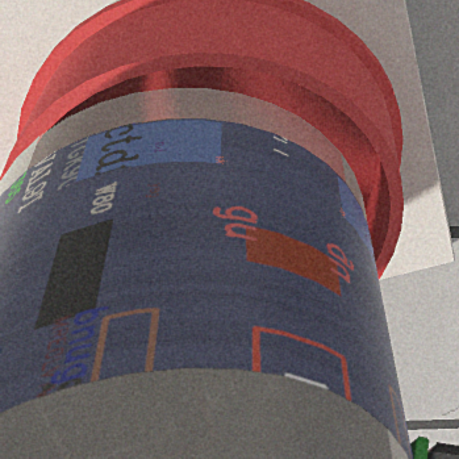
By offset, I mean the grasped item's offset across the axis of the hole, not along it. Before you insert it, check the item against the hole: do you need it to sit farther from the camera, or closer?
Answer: Farther

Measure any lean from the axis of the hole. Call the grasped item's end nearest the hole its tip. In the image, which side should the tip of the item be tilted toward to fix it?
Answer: Right

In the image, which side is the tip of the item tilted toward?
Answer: Left

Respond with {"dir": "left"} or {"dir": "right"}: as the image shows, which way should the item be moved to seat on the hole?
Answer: {"dir": "right"}
